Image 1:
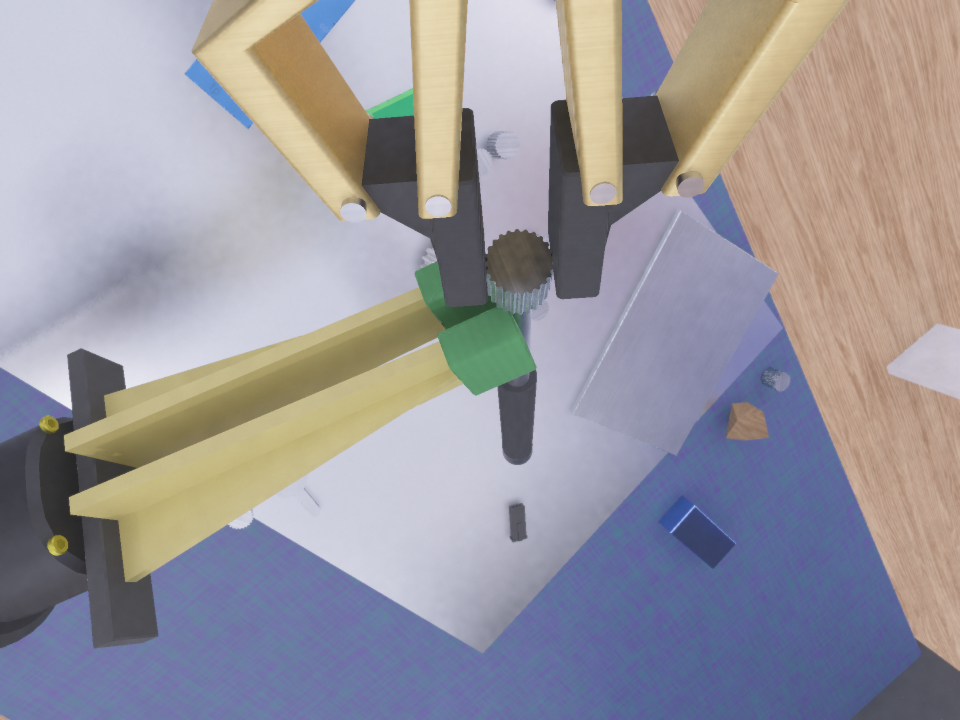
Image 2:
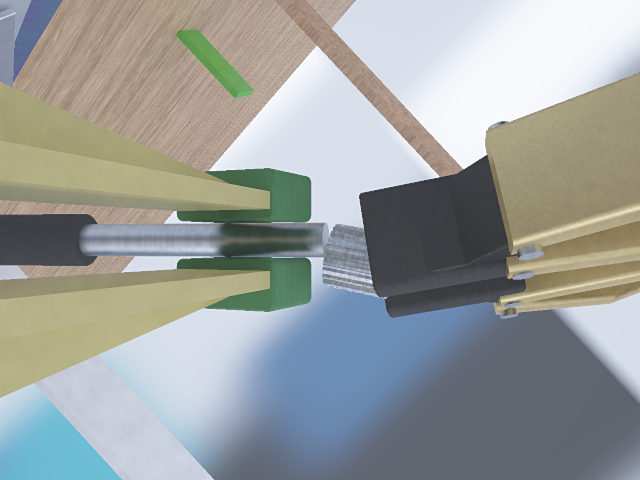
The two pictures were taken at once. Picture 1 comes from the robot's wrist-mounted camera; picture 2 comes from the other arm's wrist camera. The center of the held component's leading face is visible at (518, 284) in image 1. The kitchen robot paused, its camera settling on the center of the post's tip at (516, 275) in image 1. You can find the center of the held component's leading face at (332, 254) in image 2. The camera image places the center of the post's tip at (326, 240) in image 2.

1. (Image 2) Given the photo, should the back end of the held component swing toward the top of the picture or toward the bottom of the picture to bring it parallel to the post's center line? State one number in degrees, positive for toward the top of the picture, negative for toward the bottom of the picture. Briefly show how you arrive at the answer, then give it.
Leading end at (332, 254)
10 mm back along its center line: (372, 262)
If it were straight, that would be at (373, 254)
The difference has a component of 7.9 px toward the bottom of the picture
At about 4.22 px/mm, that's 7.9 / 4.22 = 1.9 mm
Its back end leans asin(1.9 / 10) = 11° that way, so its leading end points toward the top of the picture
=> 11
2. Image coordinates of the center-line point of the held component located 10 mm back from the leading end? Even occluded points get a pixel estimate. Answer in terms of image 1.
(519, 269)
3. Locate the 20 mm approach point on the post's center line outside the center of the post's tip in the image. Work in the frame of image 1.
(515, 226)
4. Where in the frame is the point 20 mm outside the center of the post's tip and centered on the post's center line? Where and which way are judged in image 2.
(409, 240)
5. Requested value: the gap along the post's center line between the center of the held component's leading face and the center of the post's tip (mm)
1.6
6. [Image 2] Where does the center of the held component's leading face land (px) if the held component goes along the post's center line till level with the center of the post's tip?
(325, 254)
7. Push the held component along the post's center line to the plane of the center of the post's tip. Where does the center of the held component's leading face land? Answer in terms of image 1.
(518, 288)
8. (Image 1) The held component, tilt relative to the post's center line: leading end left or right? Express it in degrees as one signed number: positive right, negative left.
-1
